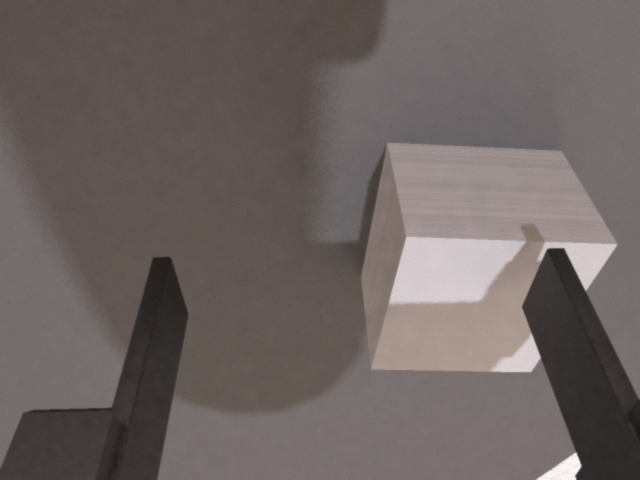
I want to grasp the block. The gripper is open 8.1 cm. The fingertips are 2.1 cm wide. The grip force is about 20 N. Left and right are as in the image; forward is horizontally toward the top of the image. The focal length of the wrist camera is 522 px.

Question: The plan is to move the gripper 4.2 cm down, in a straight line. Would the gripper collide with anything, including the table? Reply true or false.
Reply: true
